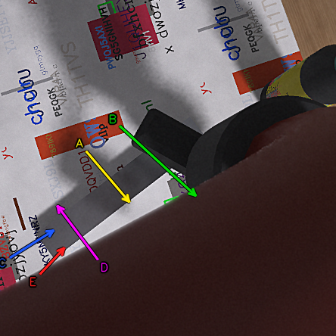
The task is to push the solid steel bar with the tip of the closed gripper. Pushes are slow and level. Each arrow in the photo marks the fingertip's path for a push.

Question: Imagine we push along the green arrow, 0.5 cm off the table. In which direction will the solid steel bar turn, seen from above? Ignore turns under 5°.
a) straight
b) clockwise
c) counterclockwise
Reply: b
